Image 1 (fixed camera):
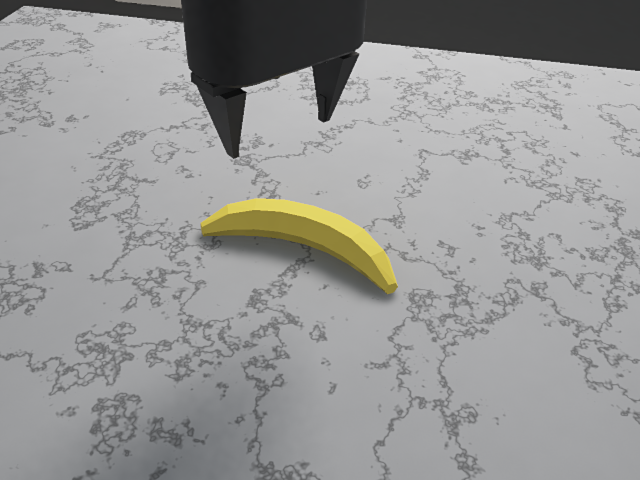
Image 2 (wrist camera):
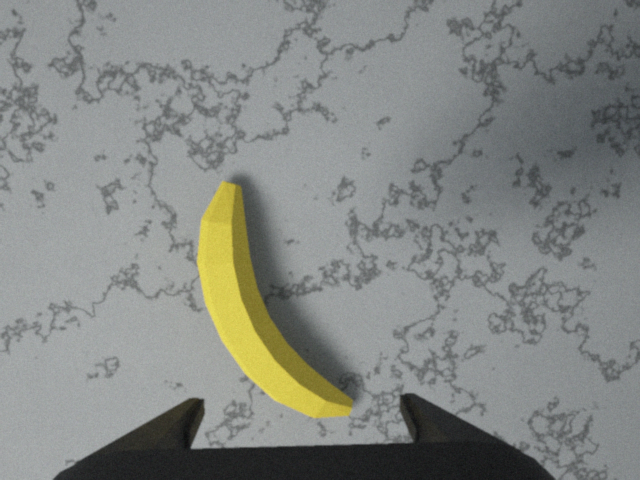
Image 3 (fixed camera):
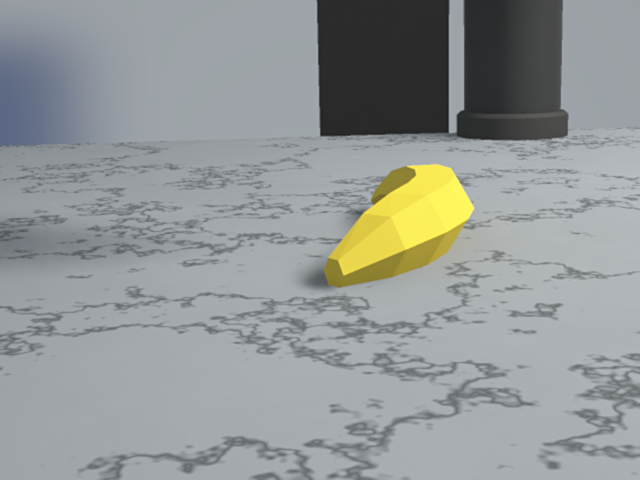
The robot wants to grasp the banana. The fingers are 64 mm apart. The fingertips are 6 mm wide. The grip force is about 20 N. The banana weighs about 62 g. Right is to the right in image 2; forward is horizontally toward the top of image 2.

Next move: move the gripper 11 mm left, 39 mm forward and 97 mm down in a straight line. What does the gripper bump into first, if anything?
The banana
